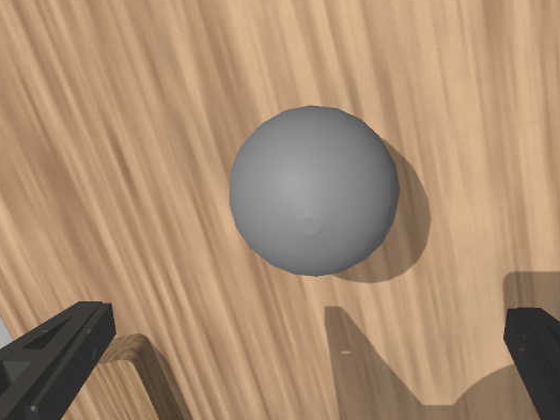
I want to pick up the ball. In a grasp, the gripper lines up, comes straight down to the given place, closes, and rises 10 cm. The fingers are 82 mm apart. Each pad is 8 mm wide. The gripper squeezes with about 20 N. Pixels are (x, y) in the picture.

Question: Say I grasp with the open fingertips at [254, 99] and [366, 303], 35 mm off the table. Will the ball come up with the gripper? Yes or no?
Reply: Yes
